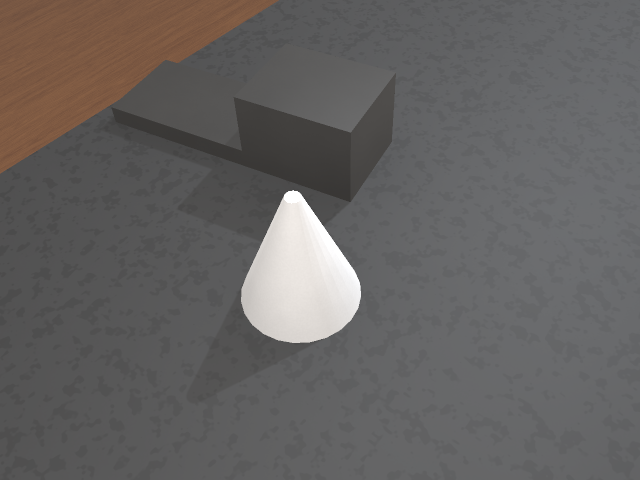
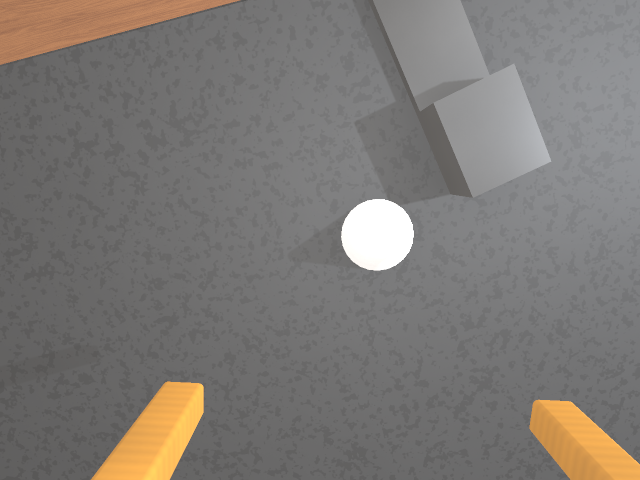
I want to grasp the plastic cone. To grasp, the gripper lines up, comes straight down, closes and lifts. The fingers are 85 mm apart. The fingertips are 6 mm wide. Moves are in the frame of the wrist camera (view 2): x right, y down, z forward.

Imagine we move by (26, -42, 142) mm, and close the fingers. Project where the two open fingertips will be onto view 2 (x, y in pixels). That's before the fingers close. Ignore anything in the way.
(313, 238) and (452, 245)

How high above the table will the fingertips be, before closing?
32 mm

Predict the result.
It's held firmly, and lifts cleanly.
